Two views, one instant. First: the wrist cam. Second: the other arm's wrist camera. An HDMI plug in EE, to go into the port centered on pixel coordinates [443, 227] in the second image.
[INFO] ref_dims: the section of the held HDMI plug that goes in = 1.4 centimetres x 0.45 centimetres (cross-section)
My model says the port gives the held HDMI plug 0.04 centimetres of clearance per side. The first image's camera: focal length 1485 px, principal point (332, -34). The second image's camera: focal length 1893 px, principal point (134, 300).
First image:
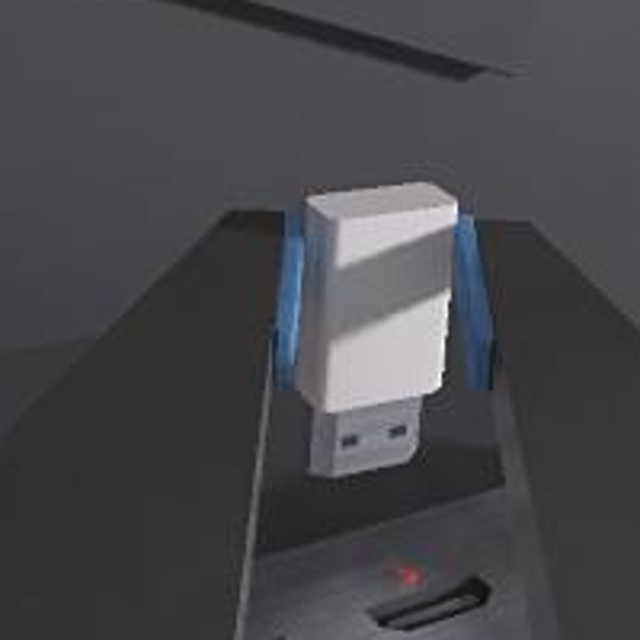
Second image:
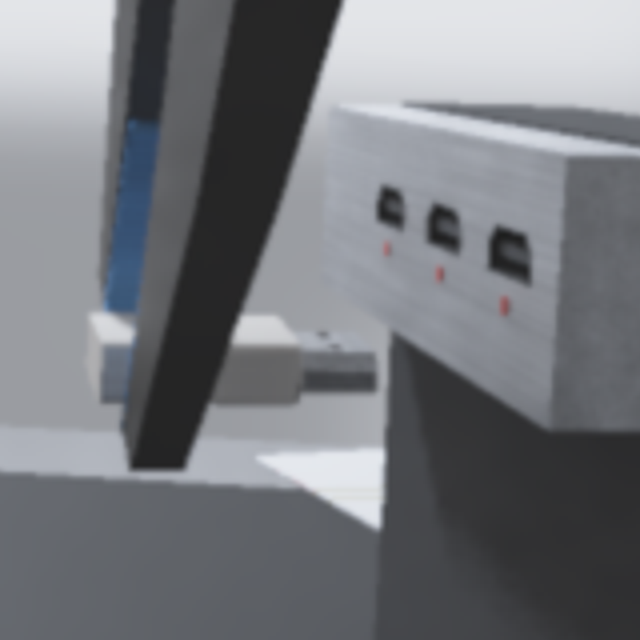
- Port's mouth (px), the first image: (434, 604)
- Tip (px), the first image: (361, 460)
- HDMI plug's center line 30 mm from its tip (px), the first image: (381, 214)
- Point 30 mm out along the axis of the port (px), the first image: (458, 345)
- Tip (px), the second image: (364, 360)
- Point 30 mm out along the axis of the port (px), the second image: (186, 223)
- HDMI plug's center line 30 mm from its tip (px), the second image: (107, 357)
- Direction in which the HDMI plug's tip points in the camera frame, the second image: [0.99, 0.01, 0.12]
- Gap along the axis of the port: 8.5 mm
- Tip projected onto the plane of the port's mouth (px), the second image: (436, 361)
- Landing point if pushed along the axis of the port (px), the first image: (356, 527)
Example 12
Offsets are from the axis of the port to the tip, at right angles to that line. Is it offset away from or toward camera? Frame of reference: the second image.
Away
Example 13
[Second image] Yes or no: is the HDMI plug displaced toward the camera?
No
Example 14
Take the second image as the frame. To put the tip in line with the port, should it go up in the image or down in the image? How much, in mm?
Up, 15.5 mm
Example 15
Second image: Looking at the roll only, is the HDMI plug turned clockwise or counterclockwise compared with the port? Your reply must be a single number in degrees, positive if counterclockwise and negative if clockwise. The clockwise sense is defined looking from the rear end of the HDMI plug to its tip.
-3.7
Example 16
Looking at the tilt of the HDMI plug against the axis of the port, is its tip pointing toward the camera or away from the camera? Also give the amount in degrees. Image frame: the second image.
0.0°
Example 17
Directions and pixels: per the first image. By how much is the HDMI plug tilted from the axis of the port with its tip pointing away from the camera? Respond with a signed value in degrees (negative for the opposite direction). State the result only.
0.0
